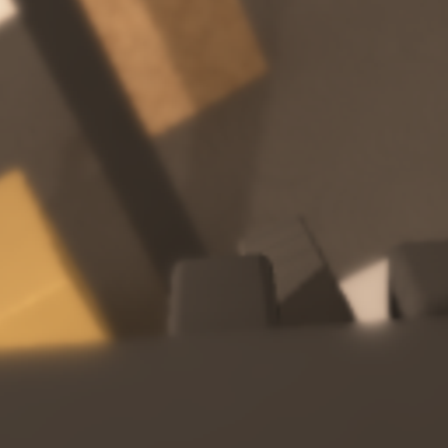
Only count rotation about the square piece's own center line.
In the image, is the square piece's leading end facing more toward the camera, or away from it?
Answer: away
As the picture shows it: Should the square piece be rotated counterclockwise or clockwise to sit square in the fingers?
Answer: clockwise
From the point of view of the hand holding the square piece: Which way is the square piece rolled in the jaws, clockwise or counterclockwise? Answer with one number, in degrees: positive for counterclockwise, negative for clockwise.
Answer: 20
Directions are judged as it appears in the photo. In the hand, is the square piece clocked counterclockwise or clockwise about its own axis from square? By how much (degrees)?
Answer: counterclockwise, 20°
